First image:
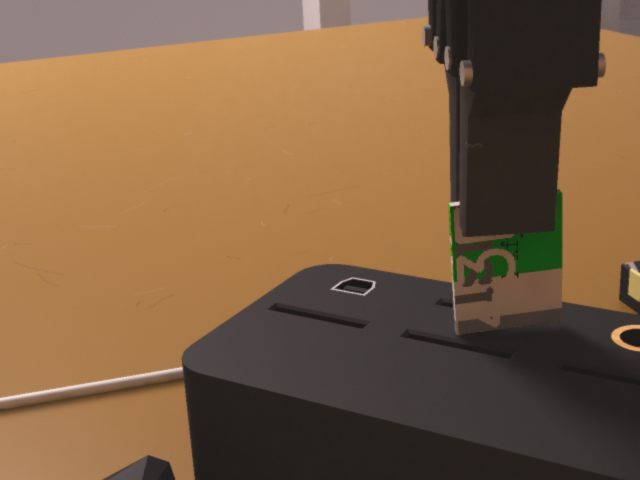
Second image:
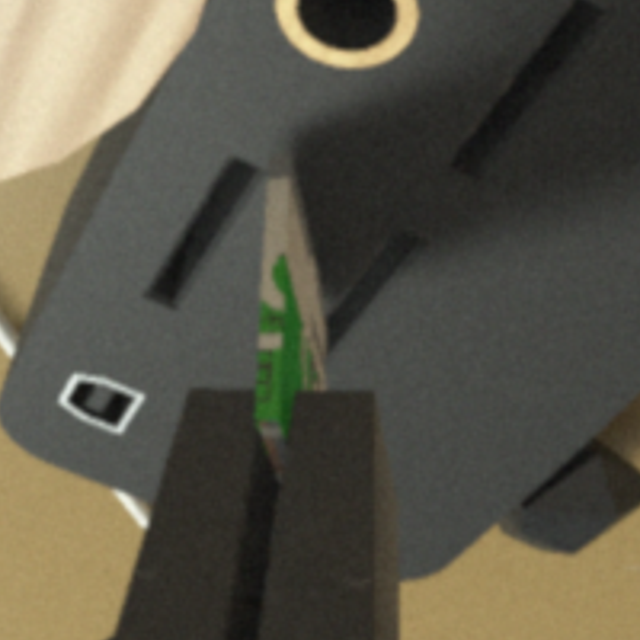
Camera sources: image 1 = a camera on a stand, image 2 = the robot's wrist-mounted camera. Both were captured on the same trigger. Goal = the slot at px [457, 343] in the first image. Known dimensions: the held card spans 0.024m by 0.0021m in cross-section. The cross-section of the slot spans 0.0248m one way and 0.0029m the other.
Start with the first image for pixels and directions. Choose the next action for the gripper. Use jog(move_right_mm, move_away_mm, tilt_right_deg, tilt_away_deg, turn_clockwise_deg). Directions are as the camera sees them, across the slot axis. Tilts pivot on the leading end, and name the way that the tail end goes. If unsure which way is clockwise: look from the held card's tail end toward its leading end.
jog(-11.2, -7.2, 2, 6, 34)
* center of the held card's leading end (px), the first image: (508,326)
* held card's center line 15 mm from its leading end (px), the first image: (506,268)
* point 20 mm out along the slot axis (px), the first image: (457,259)
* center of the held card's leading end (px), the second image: (298,231)
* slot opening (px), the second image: (357,304)
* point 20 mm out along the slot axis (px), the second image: (339,447)
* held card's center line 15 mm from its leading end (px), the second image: (295,344)
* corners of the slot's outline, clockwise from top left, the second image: (396,233), (421,244), (322,367), (299,358)
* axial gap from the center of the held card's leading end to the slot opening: 1.0 mm
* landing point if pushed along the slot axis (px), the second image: (300,225)
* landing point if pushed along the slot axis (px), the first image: (508,330)

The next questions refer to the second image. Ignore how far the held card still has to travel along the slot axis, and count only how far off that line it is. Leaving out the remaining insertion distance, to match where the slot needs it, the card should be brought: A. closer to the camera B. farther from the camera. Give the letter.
B

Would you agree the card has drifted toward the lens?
Yes

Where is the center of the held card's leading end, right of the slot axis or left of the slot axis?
left

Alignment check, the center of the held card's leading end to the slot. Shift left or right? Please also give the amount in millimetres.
right, 7.5 mm
